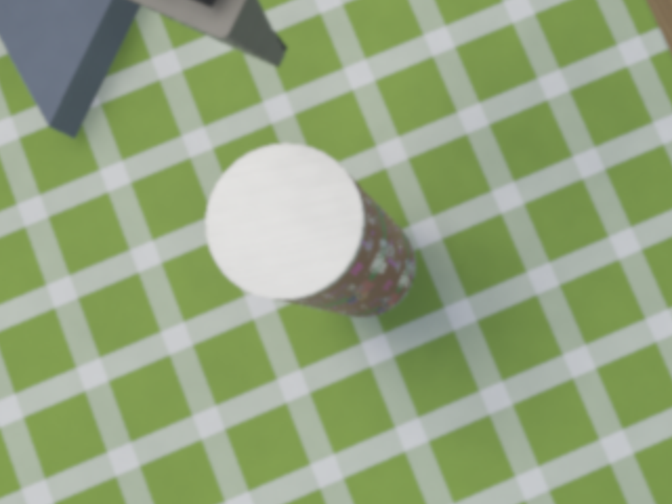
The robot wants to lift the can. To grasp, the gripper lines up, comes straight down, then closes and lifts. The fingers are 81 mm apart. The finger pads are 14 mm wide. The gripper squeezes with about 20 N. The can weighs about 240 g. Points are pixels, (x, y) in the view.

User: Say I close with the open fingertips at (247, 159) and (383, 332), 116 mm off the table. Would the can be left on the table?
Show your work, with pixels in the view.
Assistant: Way in: clear.
The fingers overlap it by 18 mm from their tips.
Width at the pads: 53 mm
Once gripped, the pads press on it head-on.
Weight: about 240 g
Center of mass: (331, 247), 1 mm horizontally from the middle of where it's gripped
The pads can hold that.
Answer: No
